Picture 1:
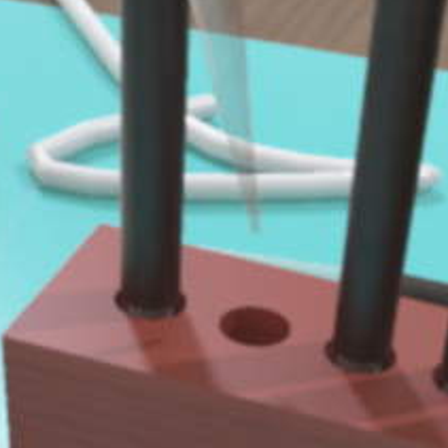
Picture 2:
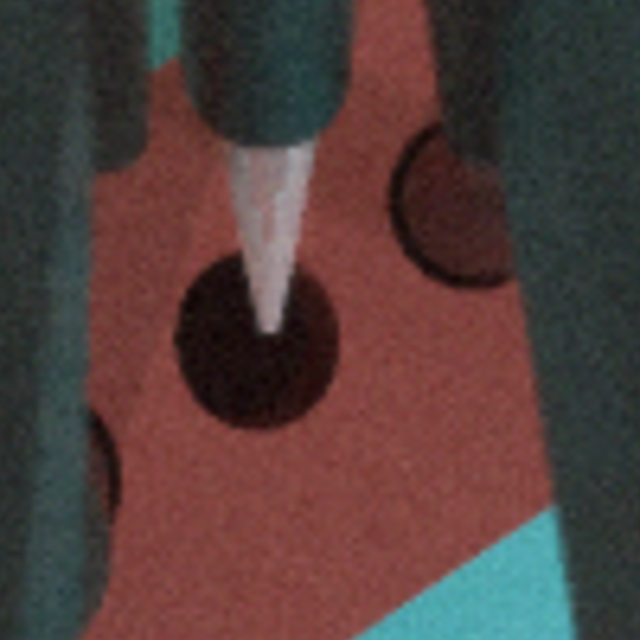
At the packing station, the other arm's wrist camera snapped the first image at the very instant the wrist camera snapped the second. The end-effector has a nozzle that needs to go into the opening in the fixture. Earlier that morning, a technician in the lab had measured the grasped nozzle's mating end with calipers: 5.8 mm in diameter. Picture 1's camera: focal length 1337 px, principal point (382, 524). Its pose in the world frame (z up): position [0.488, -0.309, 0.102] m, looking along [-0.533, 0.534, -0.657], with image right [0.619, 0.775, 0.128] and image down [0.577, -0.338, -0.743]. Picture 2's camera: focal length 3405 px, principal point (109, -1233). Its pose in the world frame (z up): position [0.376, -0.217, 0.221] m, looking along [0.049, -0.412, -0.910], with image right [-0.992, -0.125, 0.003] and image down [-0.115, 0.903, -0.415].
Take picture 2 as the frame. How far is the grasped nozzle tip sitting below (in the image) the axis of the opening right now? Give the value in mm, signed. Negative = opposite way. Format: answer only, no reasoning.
-0.9
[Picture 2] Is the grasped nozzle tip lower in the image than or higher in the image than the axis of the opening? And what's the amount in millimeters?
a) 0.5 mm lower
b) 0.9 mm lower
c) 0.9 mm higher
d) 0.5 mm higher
c
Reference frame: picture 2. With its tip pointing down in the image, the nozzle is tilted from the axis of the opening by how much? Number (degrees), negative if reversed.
17
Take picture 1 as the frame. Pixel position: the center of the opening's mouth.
(254, 326)
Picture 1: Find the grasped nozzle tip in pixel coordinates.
(256, 231)
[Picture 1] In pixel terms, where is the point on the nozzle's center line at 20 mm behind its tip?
(233, 100)
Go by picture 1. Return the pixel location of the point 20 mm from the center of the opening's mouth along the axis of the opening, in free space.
(265, 190)
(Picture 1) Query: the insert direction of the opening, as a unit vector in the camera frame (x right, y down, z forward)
[-0.13, 0.74, 0.66]
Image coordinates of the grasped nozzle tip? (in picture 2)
(268, 321)
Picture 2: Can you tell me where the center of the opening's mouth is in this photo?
(257, 339)
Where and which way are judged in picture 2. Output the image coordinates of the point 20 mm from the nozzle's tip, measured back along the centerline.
(267, 192)
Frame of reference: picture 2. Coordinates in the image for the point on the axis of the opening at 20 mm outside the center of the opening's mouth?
(273, 341)
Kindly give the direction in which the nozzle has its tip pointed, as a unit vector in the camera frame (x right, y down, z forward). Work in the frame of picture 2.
[0.04, 0.66, 0.75]
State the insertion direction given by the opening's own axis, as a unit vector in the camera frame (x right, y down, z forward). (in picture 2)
[0.00, 0.41, 0.91]
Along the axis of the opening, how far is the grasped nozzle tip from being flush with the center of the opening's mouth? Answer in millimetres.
14.5 mm
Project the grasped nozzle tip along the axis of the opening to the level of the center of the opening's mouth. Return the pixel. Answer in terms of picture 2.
(257, 321)
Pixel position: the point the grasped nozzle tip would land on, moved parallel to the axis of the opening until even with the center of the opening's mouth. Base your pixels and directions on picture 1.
(249, 328)
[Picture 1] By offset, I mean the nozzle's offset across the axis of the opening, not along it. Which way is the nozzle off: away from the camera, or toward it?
toward
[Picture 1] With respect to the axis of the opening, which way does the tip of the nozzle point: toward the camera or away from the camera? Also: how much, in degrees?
Away, 14°
